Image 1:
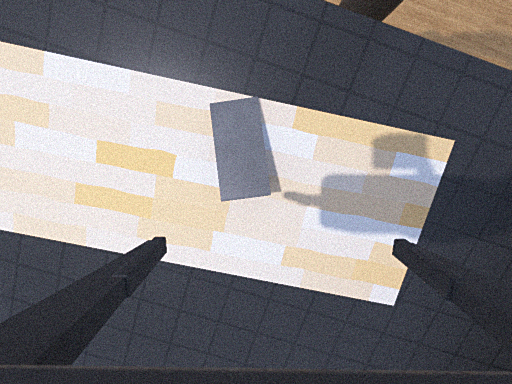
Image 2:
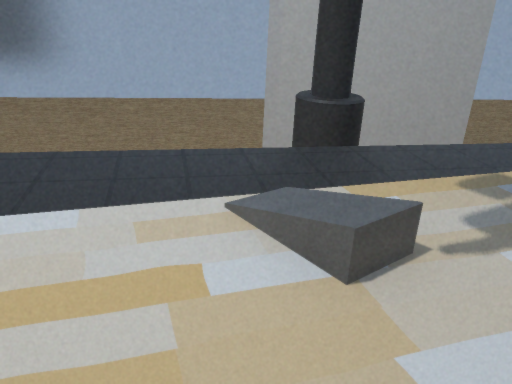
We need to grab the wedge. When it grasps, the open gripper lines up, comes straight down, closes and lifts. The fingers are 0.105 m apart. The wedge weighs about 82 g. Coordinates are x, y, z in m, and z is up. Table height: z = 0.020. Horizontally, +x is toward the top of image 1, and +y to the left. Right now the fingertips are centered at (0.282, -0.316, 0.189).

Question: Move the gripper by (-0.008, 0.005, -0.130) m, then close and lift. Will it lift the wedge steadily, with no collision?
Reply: No

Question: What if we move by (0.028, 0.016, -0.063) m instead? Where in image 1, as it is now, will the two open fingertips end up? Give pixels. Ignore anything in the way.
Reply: (174, 170) and (323, 171)

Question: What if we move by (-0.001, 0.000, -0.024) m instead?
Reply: (183, 228) and (369, 229)

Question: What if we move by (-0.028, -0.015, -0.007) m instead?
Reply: (204, 289) and (407, 292)

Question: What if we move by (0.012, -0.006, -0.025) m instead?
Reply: (193, 206) and (382, 207)

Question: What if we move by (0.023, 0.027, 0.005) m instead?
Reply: (94, 199) and (340, 200)

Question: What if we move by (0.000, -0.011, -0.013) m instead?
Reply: (196, 234) and (399, 236)

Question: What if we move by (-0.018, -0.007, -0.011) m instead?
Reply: (190, 267) and (390, 269)

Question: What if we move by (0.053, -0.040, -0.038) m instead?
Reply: (253, 132) and (435, 133)
